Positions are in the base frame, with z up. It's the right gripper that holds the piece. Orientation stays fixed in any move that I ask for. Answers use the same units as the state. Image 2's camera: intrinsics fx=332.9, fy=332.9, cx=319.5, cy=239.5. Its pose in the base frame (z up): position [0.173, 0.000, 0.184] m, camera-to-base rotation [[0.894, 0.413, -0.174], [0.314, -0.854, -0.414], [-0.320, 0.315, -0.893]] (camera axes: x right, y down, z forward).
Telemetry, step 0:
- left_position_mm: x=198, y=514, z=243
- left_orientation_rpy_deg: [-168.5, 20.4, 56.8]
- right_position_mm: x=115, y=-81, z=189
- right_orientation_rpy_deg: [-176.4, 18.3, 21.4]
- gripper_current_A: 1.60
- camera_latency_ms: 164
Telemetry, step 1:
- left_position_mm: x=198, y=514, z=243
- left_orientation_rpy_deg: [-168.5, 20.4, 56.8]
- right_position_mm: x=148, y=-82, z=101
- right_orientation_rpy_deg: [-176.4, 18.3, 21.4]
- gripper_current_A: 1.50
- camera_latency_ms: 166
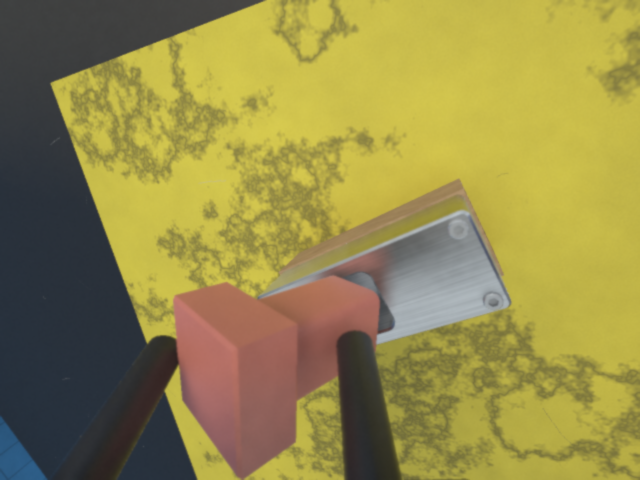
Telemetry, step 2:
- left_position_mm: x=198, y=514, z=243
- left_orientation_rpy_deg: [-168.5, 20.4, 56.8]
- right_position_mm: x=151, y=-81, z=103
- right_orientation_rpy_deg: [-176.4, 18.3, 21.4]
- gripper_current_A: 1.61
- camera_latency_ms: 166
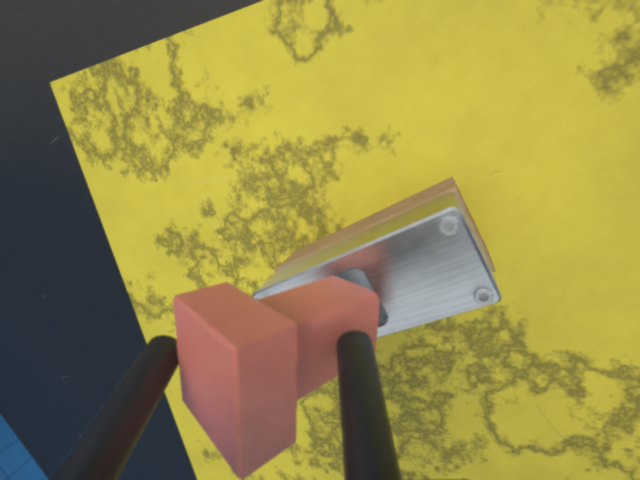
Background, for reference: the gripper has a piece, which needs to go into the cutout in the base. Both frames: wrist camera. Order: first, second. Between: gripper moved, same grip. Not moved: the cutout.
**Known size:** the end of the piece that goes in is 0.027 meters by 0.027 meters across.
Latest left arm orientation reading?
[-168.5, 20.4, 56.8]

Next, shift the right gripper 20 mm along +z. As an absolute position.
x=151, y=-81, z=123

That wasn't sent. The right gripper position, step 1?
x=148, y=-82, z=101
